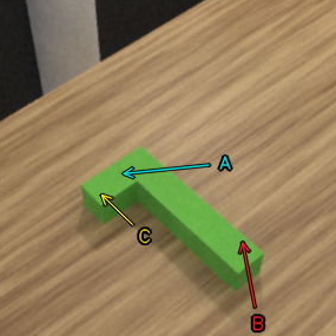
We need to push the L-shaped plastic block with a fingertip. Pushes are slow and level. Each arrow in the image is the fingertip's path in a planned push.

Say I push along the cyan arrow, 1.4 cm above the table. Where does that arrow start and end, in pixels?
From [209, 165] to [123, 173]

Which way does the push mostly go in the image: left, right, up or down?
left

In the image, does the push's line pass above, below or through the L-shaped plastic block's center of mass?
Above it

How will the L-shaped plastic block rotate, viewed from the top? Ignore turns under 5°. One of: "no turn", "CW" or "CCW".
CCW
